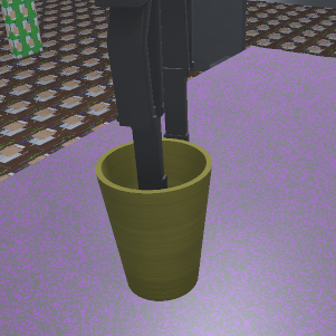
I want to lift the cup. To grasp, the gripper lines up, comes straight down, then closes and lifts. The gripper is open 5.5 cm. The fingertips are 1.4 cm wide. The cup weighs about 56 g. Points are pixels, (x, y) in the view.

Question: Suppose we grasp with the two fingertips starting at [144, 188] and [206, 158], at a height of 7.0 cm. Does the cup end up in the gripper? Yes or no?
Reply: Yes
